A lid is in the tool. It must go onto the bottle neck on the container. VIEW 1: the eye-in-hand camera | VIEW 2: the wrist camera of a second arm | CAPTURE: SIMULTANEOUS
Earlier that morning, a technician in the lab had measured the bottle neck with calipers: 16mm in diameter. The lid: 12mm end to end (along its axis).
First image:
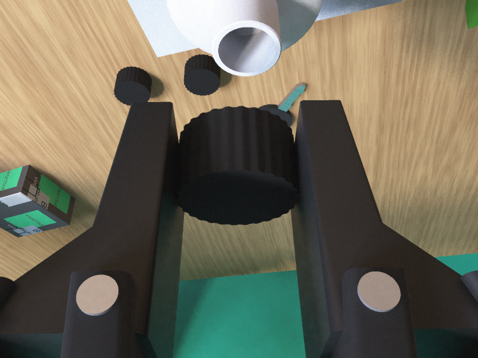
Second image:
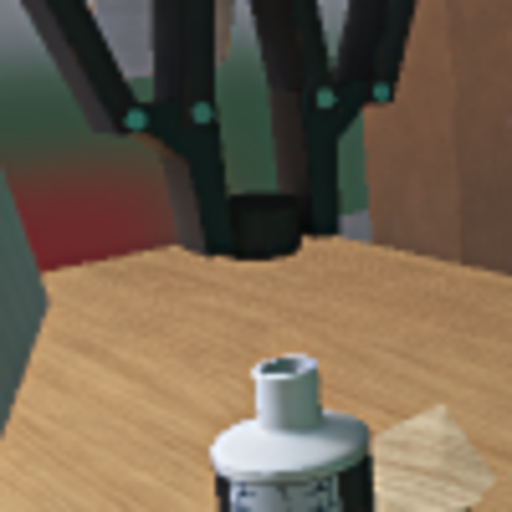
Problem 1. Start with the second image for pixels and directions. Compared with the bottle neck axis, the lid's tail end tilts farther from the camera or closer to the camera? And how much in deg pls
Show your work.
If it were straight, the lid would be seen about 77° from end-on
It's seen about 73° from end-on
Its tail end leans 77 - 73 = 4° closer to the camera, so its leading end points farther from the camera
So: 4° closer
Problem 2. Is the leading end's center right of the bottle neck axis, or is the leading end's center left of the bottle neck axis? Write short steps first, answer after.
Leading end at [260, 248], bottle neck at [286, 366]
Gap along the axis ≈ 30.0 mm
Pushed straight on, it lands at [269, 364]
Its miss has a component of 15.9 px left
Scale that way ≈ 4.04 px/mm
Offset = 15.9 / 4.04 = 3.9 mm
So: Left
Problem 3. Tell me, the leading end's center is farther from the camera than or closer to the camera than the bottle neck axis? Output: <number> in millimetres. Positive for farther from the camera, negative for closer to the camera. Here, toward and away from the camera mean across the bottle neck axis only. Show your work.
The second image: leading end at [260, 248], bottle neck at [286, 366]
The first image: leading end at [236, 141], bottle neck at [246, 51]
Let g be the gap along the axis, d the offset away from the second image's camera, and s the offset to the right in the second image
s ≈ -3.9 mm
In the second image it looks 29.5 mm out along the axis: 0.95 g + 0.31 d = 29.5
In the first image it looks 15.8 mm out along the axis: 0.64 g - 0.71 d + 0.28 s = 15.8
Solving: g = 30.0 mm, d = 3.2 mm
So: 3.2
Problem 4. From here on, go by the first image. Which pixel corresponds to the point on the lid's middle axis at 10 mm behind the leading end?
[237, 189]
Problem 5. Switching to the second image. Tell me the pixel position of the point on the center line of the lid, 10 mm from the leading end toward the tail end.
[258, 210]
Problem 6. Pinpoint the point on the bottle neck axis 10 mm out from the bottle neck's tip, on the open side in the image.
[282, 327]
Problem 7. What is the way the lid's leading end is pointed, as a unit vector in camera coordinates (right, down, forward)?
[0.00, 0.97, 0.23]
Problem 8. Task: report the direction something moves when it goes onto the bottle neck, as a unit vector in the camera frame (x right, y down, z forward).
[0.05, 0.99, 0.16]
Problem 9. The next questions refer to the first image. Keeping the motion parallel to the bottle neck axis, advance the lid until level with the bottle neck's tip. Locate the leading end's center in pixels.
[234, 35]
